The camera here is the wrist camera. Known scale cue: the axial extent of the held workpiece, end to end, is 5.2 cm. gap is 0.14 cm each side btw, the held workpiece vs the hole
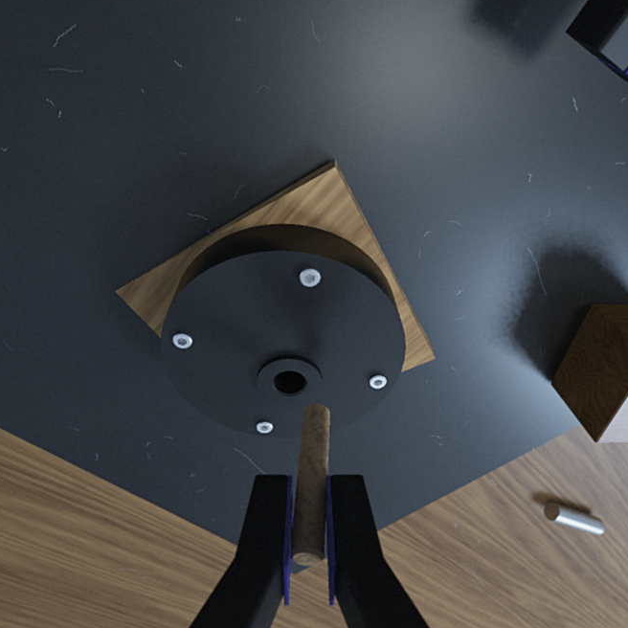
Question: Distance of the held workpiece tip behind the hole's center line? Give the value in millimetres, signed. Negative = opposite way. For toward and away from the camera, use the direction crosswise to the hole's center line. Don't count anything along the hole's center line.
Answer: -0.2
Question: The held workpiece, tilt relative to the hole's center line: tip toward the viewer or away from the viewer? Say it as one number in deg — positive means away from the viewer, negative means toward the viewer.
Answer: -1
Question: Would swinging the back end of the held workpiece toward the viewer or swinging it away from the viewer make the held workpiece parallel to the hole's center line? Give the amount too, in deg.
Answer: toward, 1°
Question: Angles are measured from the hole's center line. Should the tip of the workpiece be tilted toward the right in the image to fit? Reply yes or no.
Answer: no
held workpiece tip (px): (316, 410)
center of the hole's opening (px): (289, 383)
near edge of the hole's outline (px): (288, 372)
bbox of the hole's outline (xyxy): [273, 372, 305, 395]
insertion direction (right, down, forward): [-0.02, -0.61, 0.79]
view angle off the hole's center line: 44°
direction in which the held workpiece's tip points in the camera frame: [0.07, -0.62, 0.78]
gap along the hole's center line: 14.1 mm
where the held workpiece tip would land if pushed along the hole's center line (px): (315, 383)
